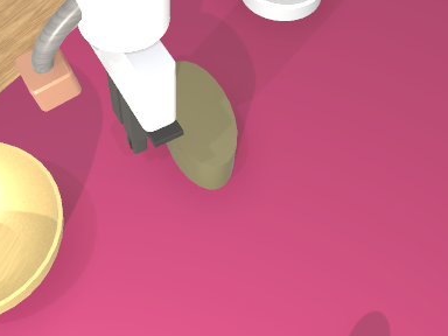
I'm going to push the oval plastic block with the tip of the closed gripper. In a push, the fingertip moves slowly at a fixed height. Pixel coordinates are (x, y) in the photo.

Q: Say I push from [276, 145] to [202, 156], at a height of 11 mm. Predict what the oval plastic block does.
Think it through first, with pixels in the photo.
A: In the photo, it goes mostly left.
The center of mass is at [197, 123]. Projected to the push's height, it's at [197, 129].
The push's line passes below the center of mass.
Pushing left, below the center of mass, turns it clockwise.
Answer: It slides, and turns clockwise by about 35° (seen from above).
